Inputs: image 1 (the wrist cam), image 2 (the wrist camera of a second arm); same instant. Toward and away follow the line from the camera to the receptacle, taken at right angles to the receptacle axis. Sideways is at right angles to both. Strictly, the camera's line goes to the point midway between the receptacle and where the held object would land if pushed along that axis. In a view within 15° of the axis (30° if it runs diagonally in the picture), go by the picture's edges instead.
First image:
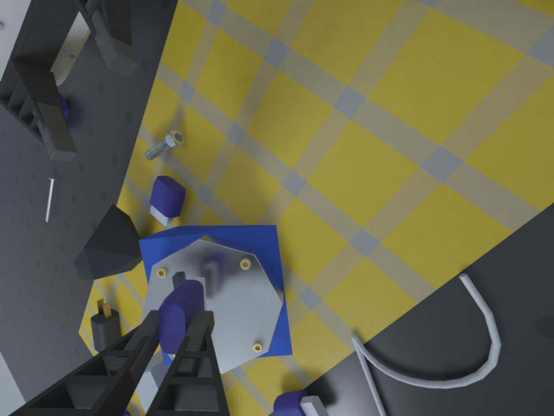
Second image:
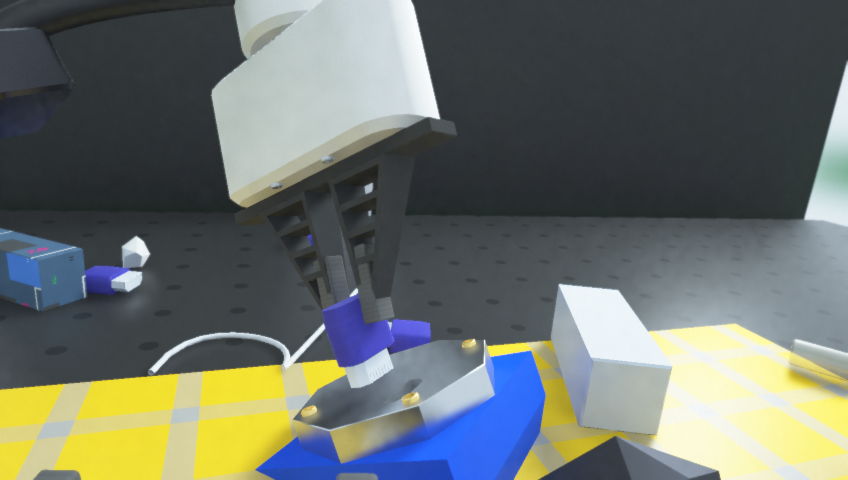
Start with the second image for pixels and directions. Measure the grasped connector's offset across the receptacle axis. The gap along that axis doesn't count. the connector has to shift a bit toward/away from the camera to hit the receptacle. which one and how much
toward, 10.1 mm
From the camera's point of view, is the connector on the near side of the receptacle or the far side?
The far side.
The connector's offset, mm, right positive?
-10.0 mm
